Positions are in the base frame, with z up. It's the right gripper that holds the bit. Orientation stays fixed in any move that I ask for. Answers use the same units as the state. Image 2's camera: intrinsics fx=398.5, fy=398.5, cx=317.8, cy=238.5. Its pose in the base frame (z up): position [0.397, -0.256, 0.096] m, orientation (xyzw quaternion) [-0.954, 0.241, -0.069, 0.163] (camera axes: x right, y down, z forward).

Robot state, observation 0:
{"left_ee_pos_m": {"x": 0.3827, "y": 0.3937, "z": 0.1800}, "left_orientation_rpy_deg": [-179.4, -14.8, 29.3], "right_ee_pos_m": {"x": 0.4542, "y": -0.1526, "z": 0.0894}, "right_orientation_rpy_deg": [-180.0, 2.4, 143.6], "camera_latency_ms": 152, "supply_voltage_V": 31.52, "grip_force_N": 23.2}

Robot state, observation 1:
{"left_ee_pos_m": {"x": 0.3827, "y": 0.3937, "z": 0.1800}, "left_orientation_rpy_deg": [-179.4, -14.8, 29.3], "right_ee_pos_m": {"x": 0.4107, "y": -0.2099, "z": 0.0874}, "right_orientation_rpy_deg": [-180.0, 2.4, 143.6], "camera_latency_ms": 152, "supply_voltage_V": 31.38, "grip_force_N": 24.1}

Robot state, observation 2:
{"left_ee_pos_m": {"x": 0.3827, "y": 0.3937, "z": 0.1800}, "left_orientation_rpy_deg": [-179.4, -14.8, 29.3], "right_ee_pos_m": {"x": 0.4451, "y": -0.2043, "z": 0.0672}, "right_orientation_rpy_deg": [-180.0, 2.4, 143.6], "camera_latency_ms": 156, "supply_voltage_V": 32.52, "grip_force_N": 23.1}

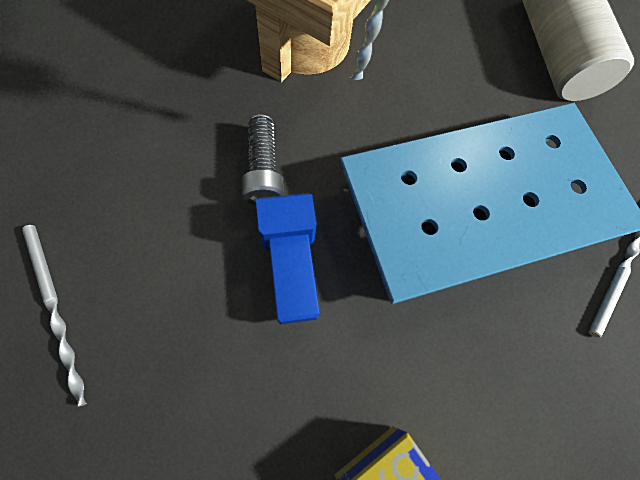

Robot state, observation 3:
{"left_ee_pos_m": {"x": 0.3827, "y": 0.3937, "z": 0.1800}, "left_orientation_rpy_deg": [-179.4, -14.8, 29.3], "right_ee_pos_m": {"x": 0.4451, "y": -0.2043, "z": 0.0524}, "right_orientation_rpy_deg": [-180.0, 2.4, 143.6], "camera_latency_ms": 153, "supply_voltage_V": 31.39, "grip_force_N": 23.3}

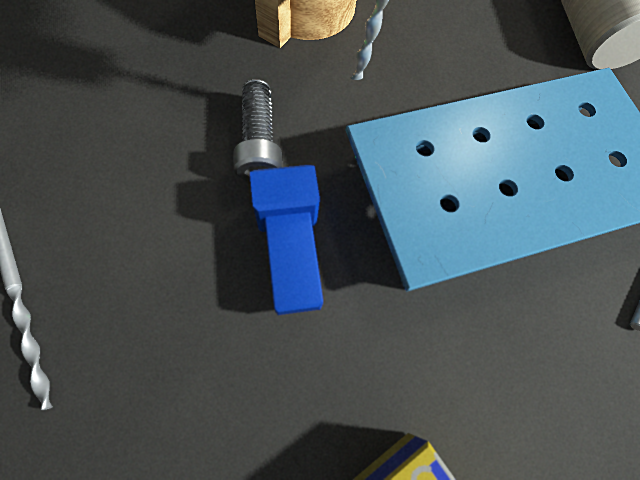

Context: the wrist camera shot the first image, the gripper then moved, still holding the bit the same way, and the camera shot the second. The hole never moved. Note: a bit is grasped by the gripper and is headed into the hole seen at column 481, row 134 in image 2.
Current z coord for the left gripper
0.1800
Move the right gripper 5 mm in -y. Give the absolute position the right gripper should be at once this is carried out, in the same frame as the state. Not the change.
{"x": 0.4451, "y": -0.2093, "z": 0.0524}
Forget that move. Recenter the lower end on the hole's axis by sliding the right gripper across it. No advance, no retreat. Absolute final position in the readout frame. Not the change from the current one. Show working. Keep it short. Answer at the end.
Now at {"x": 0.4451, "y": -0.2043, "z": 0.0524}
Move by {"x": 0.0238, "y": -0.0242, "z": 0.0000}
x: 0.4451 + 0.0238 = 0.4689
y: -0.2043 - 0.0242 = -0.2285
z: 0.0524 + 0.0000 = 0.0524
Answer: {"x": 0.4689, "y": -0.2285, "z": 0.0524}
